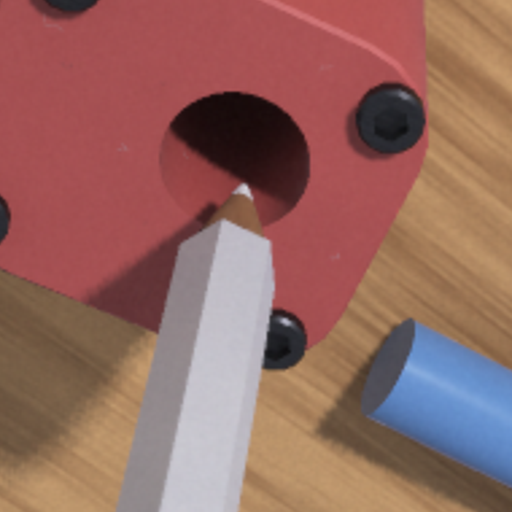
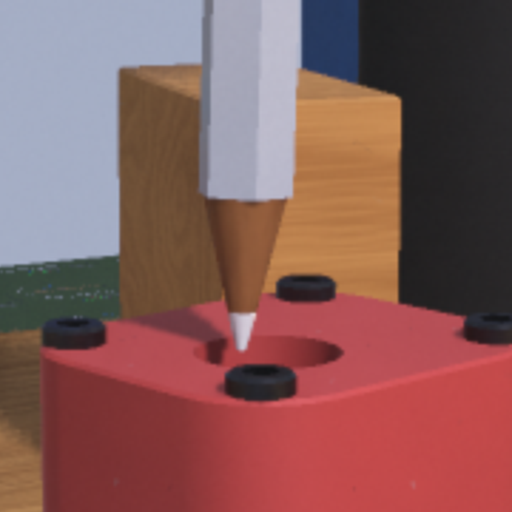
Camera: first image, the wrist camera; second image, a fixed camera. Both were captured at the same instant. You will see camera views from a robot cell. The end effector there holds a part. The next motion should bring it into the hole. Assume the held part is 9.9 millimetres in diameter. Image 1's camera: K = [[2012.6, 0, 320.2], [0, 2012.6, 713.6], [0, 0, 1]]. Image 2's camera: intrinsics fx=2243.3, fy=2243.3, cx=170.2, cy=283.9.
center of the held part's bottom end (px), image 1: (243, 188)
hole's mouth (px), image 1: (234, 163)
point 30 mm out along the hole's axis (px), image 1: (216, 322)
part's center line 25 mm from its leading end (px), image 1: (217, 316)
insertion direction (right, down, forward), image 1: [0.02, -0.67, 0.74]
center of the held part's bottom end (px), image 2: (240, 349)
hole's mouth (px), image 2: (268, 351)
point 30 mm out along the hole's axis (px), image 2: (268, 53)
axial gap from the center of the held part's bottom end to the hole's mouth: 0.2 mm
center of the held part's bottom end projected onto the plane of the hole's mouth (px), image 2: (240, 351)
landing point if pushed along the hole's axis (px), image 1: (243, 187)
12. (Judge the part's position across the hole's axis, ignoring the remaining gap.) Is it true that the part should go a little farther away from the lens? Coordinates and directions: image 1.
No
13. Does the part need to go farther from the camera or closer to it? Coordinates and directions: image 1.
Closer to the camera, by 2.5 mm.
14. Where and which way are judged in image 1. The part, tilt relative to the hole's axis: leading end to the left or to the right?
right
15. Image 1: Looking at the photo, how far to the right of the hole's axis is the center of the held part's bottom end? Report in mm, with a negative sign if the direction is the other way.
1.1
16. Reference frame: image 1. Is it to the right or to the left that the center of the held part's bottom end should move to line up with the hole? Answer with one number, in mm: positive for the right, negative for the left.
-1.1
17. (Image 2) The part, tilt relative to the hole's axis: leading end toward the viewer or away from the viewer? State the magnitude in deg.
toward, 2°
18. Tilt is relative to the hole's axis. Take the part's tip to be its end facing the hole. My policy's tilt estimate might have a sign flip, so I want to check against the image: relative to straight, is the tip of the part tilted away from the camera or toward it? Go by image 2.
The tip is tilted toward the camera.
